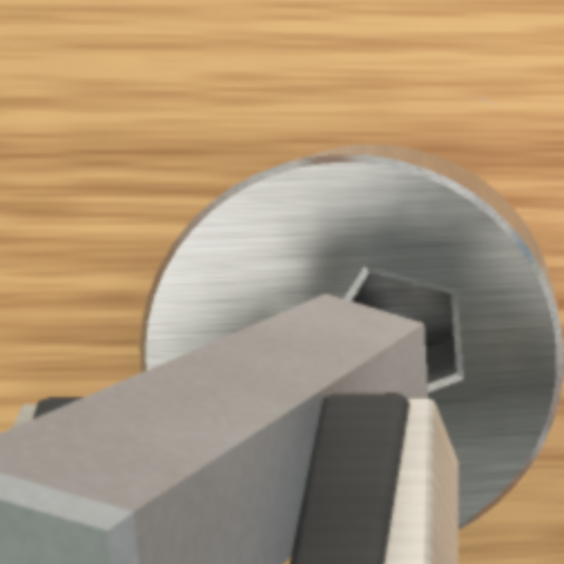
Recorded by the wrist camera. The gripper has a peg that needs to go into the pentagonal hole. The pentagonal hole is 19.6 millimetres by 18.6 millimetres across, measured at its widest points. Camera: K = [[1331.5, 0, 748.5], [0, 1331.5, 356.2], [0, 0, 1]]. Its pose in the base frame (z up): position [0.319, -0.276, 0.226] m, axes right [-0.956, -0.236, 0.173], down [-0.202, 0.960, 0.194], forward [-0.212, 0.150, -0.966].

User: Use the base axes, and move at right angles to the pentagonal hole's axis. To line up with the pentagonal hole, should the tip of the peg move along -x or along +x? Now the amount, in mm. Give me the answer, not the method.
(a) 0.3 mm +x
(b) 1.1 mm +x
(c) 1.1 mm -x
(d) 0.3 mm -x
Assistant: c
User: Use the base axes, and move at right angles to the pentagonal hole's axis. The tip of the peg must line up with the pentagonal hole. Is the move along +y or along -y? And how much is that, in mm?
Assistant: 4.4 mm +y
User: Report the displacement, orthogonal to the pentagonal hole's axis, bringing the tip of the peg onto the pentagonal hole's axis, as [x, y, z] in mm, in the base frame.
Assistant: [-1.1, 4.4, 0.0]
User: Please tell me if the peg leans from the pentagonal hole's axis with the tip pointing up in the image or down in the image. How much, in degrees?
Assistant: 0.9° down
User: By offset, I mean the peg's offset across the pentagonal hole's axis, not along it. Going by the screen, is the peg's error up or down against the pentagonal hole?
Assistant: The error is up on the screen.
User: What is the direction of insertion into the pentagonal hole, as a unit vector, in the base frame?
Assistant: [0.00, 0.00, -1.00]
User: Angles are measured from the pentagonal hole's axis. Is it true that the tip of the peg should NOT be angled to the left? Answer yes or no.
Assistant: no
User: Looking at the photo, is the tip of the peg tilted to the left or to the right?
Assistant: To the right.
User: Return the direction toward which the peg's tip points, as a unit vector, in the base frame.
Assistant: [-0.17, -0.03, -0.98]
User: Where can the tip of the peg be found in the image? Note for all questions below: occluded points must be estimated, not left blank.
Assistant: [360, 372]
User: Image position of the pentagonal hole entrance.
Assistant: [396, 338]
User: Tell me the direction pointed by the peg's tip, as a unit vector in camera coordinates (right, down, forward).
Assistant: [0.00, -0.18, 0.98]
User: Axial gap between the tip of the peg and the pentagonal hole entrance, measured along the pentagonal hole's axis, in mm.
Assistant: Can't tell exactly from nearly end-on: roughly 35 to 56 mm. A look from the side would settle it.
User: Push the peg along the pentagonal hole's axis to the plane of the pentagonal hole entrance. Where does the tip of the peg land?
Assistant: [394, 307]
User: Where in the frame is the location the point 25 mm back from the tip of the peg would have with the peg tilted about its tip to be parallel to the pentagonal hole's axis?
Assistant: [331, 426]
